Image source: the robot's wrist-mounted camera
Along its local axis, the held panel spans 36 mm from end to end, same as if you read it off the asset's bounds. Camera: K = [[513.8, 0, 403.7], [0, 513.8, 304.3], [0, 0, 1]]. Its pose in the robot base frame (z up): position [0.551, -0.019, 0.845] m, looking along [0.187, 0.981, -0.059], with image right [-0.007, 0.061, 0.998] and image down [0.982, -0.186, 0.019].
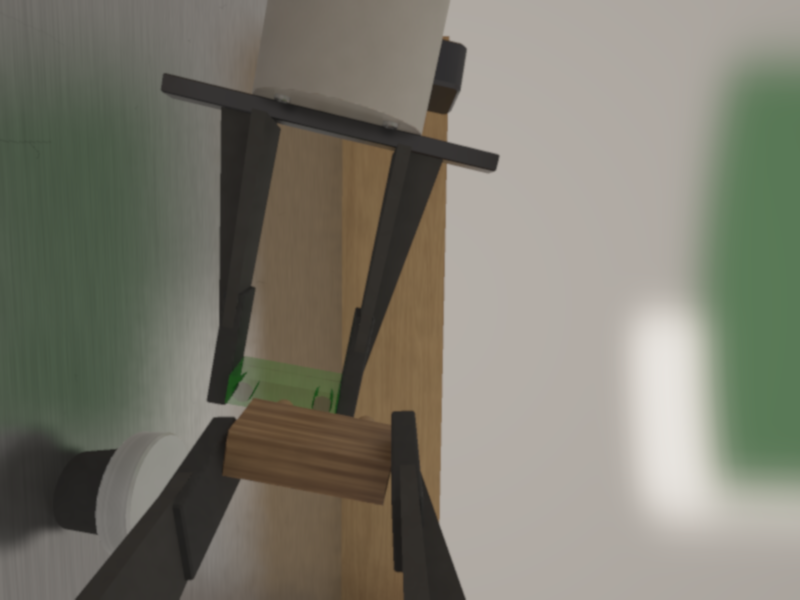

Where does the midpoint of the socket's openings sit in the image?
(282, 399)
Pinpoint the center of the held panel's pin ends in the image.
(325, 416)
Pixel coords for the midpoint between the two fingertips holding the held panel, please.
(316, 443)
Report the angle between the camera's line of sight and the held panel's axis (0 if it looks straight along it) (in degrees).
23°
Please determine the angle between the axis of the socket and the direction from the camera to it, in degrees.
23°
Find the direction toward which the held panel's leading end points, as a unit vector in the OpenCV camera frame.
[-0.02, -0.17, 0.99]
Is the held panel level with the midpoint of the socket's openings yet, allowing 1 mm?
no
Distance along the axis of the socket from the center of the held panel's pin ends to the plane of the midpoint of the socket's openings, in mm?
9 mm
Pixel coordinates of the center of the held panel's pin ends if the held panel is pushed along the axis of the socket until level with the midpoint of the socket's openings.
(327, 405)
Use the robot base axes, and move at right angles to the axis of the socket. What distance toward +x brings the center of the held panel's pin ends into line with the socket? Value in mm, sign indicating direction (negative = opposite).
-3
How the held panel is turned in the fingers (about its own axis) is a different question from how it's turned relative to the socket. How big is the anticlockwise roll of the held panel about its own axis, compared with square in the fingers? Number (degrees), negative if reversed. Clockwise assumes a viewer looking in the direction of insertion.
-14
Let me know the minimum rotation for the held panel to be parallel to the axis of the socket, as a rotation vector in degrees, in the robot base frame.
[-4, 0, 1]
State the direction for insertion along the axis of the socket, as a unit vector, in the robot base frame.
[0.00, 0.99, -0.15]
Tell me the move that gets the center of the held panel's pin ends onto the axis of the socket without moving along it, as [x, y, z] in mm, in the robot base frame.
[-2.7, -2.2, -14.8]
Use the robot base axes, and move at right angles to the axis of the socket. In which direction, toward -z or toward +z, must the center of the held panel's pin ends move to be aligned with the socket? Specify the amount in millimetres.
-z, 15 mm
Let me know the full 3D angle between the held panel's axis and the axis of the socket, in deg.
4°
